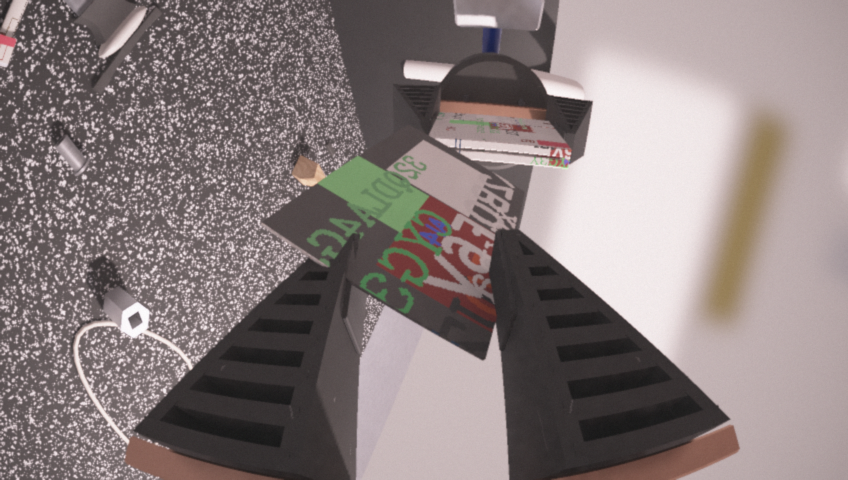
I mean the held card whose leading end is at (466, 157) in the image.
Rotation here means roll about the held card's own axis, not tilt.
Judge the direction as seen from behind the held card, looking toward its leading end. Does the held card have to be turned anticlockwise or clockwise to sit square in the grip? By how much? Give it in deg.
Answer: Anticlockwise, 26°

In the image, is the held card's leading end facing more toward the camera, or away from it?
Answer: Away

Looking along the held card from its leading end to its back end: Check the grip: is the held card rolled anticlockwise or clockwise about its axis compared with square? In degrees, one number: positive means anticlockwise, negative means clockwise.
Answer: 26
